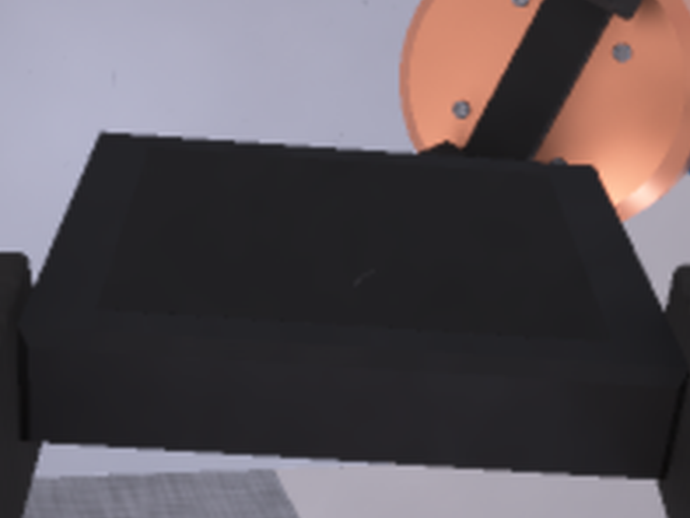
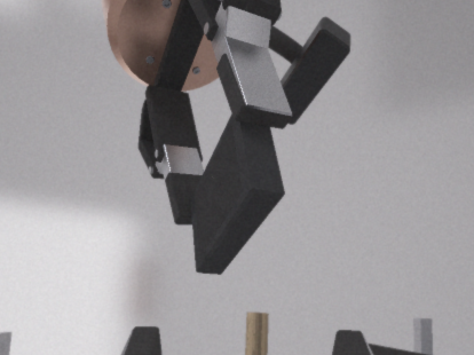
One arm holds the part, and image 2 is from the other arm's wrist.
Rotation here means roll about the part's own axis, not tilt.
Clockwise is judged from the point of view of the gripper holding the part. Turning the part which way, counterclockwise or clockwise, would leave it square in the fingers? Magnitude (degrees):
3° counterclockwise
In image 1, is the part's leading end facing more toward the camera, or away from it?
Away
